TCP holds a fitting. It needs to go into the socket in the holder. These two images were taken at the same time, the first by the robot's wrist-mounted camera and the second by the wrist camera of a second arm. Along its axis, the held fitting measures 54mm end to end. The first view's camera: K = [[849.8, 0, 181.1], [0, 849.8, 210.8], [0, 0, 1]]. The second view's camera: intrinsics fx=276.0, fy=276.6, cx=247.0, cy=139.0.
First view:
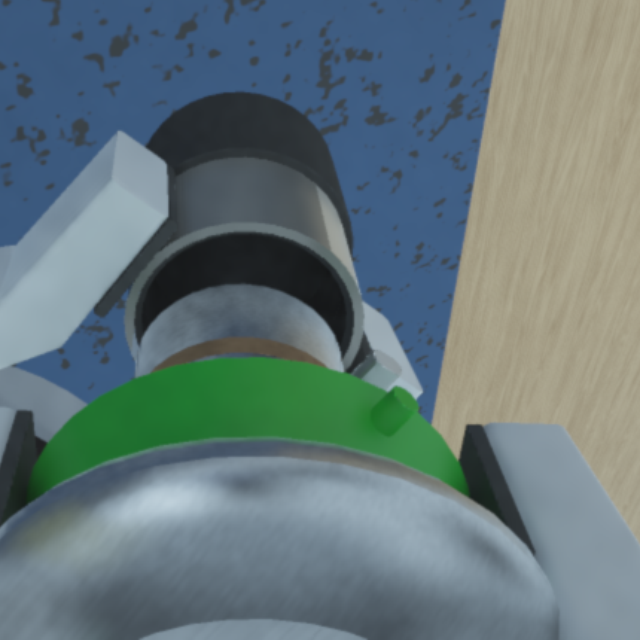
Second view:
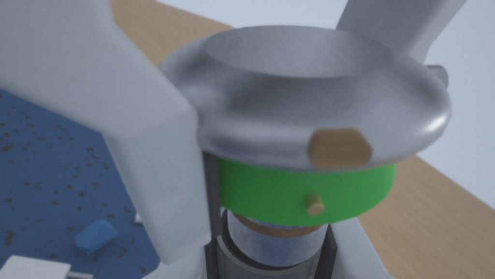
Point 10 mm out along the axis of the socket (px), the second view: (271, 202)
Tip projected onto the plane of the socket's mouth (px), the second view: (274, 232)
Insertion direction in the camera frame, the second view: [-0.01, 0.83, 0.55]
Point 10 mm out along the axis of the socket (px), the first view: (246, 370)
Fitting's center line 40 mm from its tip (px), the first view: (248, 614)
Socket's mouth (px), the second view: (269, 223)
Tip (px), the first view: (237, 364)

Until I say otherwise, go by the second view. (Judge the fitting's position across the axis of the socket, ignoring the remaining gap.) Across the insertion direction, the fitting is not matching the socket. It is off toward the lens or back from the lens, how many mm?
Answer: Toward the lens, 3.2 mm.

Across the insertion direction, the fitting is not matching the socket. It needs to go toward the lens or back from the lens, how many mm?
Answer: Back from the lens, 3.2 mm.

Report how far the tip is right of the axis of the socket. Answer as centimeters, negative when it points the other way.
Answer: 0.20

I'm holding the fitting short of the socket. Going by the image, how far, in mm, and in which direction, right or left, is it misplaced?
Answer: 2.0 mm, right
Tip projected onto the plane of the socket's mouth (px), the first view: (237, 346)
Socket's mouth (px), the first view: (243, 326)
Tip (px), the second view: (275, 224)
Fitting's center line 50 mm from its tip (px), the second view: (293, 61)
